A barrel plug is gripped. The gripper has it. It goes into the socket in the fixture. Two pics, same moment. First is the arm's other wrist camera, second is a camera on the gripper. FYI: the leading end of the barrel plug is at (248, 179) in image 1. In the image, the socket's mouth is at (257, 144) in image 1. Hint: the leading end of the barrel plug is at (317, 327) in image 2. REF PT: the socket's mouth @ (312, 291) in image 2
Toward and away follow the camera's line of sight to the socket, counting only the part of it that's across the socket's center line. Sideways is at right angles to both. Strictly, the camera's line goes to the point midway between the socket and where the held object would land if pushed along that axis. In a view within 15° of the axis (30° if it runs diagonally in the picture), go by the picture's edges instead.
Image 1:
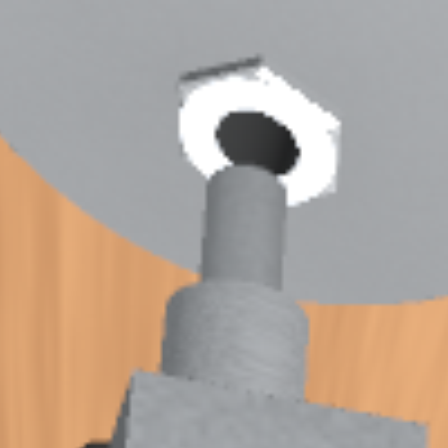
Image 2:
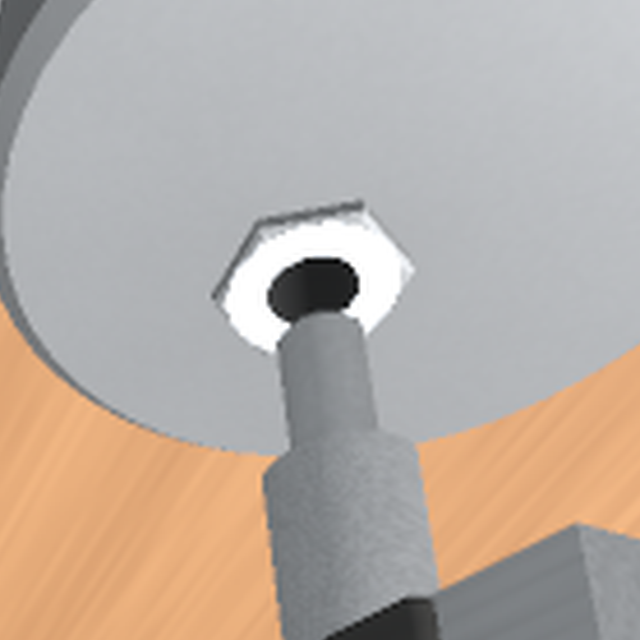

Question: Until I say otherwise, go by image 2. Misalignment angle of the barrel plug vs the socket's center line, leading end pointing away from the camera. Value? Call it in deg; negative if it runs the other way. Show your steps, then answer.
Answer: Leading end at (317, 327)
20 mm back along its center line: (356, 593)
If it were straight, that would be at (338, 555)
The difference has a component of 48.5 px further from the camera
At about 10.02 px/mm, that's 48.5 / 10.02 = 4.8 mm
Its tail end leans asin(4.8 / 20) = 14° that way, so its leading end points nearer to the camera
Final answer: -14
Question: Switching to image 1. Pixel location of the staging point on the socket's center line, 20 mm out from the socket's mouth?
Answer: (185, 357)
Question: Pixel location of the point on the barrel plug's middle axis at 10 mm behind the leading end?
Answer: (238, 305)
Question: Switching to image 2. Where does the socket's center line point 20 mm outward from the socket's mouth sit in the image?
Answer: (332, 510)
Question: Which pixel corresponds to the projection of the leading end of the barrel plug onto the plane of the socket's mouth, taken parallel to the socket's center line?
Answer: (314, 292)
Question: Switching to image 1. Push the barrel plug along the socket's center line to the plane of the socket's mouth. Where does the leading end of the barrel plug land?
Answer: (259, 145)
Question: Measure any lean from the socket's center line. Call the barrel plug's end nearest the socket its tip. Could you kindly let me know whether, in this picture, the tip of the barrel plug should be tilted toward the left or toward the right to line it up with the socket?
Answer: The tip should be tilted toward the right.
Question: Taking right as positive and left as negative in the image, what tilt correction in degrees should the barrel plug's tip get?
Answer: 12°
